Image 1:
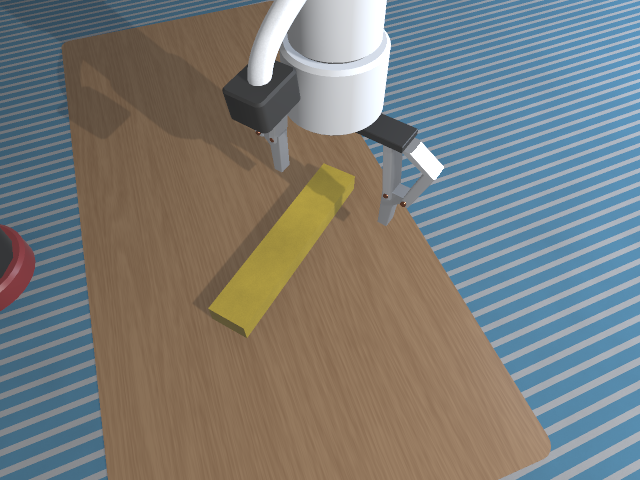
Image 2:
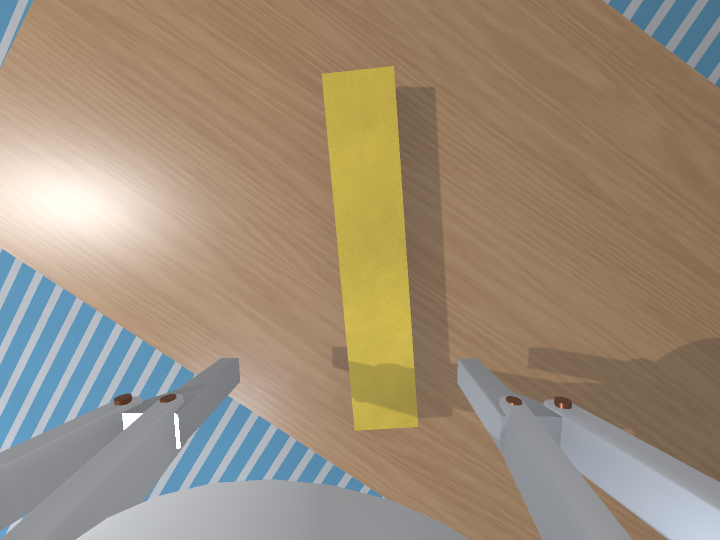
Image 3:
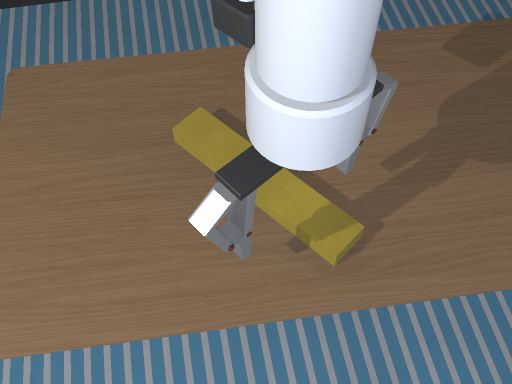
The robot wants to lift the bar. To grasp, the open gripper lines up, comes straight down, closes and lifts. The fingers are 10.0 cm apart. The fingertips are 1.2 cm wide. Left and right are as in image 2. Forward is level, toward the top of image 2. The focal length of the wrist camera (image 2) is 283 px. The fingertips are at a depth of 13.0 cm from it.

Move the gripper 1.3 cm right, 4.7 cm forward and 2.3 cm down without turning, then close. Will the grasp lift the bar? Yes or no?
Yes
